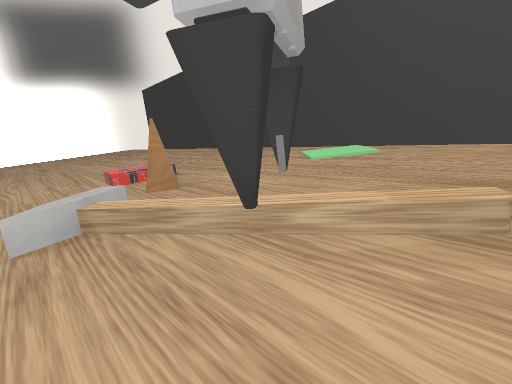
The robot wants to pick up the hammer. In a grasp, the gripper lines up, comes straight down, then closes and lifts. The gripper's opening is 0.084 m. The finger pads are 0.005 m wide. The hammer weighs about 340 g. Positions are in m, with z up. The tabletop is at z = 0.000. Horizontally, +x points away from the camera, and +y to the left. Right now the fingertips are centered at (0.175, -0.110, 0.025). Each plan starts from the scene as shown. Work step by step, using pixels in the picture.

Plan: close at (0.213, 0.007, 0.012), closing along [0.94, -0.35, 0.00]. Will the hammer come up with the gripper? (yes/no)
Open fingertips: (46, 232) and (144, 196)
Their height above the table: 0.012 m
Way in: clear.
The fingers overlap it by 0.006 m from their tips.
Width at the pads: 0.020 m
Once gripped, the pads press on it head-on.
Weight: about 340 g
Center of mass: (102, 212), 0.002 m horizontally from the middle of where it's gripped
The pads can hold that.
Answer: yes

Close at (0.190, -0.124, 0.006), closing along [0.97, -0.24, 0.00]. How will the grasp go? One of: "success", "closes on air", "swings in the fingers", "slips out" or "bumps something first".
Open fingertips: (283, 232) and (300, 192)
Their height above the table: 0.006 m
Way in: clear.
The fingers overlap it by 0.012 m from their tips.
Width at the pads: 0.020 m
Once gripped, the pads press on it head-on.
Weight: about 340 g
Center of mass: (102, 212), 0.134 m horizontally from the middle of where it's gripped
That's more twist than the pads can resist.
Answer: swings in the fingers

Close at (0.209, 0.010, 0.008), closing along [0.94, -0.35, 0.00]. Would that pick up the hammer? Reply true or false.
Open fingertips: (41, 242) and (141, 202)
Their height above the table: 0.008 m
Way in: clear.
The fingers overlap it by 0.010 m from their tips.
Width at the pads: 0.020 m
Once gripped, the pads press on it head-on.
Weight: about 340 g
Center of mass: (102, 212), 0.002 m horizontally from the middle of where it's gripped
The pads can hold that.
Answer: true

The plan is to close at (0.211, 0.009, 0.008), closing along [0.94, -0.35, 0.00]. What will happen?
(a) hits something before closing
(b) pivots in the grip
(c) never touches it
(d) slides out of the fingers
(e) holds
Open fingertips: (43, 240) and (142, 201)
Their height above the table: 0.008 m
Way in: clear.
The fingers overlap it by 0.009 m from their tips.
Width at the pads: 0.020 m
Once gripped, the pads press on it head-on.
Weight: about 340 g
Center of mass: (102, 212), 0.002 m horizontally from the middle of where it's gripped
The pads can hold that.
Answer: e

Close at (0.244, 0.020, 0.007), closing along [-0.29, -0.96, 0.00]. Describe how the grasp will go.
Open fingertips: (69, 209) and (153, 206)
Their height above the table: 0.007 m
Way in: clear.
The fingers overlap it by 0.016 m from their tips.
Width at the pads: 0.022 m
Once gripped, the pads press on it head-on.
Weight: about 340 g
Center of mass: (102, 212), 0.033 m horizontally from the middle of where it's gripped
The pads can hold that.
Answer: It's held firmly, and lifts cleanly.

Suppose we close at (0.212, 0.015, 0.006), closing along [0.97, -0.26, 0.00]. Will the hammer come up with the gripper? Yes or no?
Open fingertips: (40, 244) and (132, 204)
Their height above the table: 0.006 m
Way in: clear.
The fingers overlap it by 0.017 m from their tips.
Width at the pads: 0.060 m
Once gripped, the pads press on it about 5° from head-on.
Weight: about 340 g
Center of mass: (102, 212), 0.018 m horizontally from the middle of where it's gripped
The pads can hold that.
Answer: Yes
